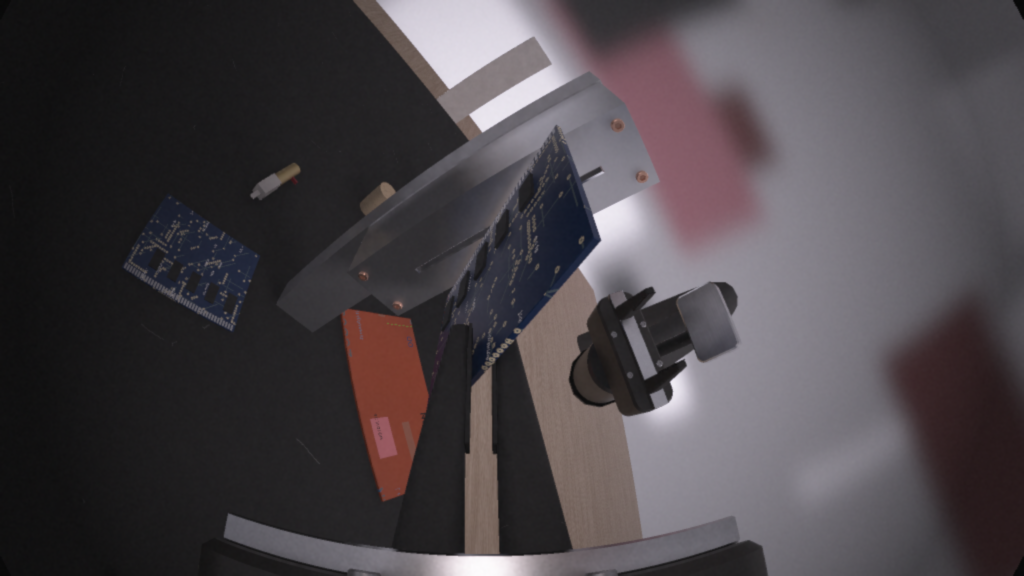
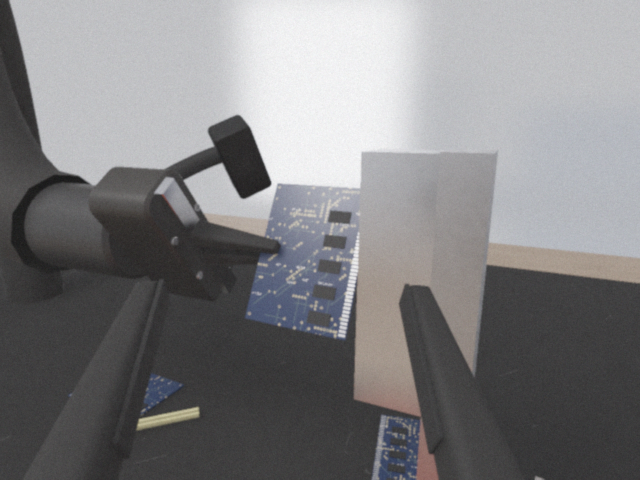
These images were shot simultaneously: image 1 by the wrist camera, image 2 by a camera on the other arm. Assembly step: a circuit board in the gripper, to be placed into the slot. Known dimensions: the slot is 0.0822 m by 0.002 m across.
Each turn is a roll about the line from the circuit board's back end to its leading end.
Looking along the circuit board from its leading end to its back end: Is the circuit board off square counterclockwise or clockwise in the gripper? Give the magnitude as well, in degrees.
counterclockwise, 25°
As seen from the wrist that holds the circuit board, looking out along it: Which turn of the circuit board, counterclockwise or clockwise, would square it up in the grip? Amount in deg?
counterclockwise, 25°
